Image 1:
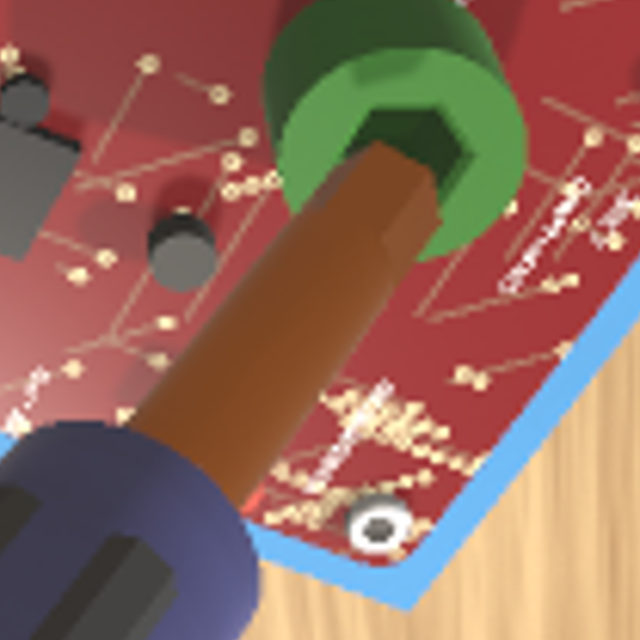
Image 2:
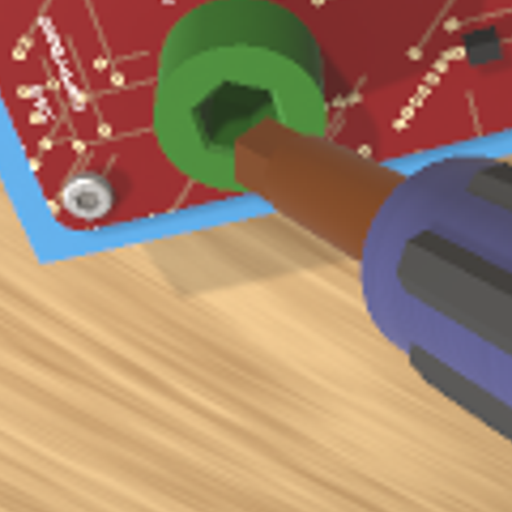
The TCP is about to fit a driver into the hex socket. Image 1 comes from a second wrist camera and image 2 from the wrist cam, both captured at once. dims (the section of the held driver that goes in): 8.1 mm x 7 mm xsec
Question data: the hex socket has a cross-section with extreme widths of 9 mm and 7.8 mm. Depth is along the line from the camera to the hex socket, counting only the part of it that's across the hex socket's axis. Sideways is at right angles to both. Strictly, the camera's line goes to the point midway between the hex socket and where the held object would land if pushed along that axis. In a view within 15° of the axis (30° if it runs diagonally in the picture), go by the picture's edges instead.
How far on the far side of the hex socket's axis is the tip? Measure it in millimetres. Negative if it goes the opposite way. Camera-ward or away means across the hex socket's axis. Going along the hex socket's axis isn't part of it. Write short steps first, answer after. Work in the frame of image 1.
Image 1: tip at [390, 191], hex socket at [403, 158]
Image 2: tip at [266, 156], hex socket at [239, 120]
Let g be the gap along the axis, d the offset away from image 1's camera, and s the offset to the right in image 1
s ≈ -1.6 mm
In image 1 it looks 1.8 mm out along the axis: 0.53 g + 0.85 d + 0.01 s = 1.8
In image 2 it looks 3.5 mm out along the axis: 0.53 g - 0.39 d + 0.75 s = 3.5
Solving: g = 7.2 mm, d = -2.3 mm
Answer: -2.3

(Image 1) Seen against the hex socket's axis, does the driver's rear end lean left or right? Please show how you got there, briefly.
Tip at [390, 191]
30 mm back along its center line: [200, 442]
If it were straight, that would be at [471, 474]
The difference has a component of 252.1 px left
At about 17.92 px/mm, that's 252.1 / 17.92 = 14.1 mm
Its rear end leans asin(14.1 / 30) = 28° that way, so its tip points right
Answer: left

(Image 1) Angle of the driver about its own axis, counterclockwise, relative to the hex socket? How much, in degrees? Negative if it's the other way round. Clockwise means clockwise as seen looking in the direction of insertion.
-18
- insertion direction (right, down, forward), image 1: [0.02, -0.68, 0.73]
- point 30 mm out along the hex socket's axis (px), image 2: [236, 307]
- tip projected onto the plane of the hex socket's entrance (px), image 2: [266, 118]
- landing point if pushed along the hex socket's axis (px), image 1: [374, 139]

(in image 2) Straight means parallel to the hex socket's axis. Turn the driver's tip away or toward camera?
toward

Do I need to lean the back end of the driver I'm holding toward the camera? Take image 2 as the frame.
No.
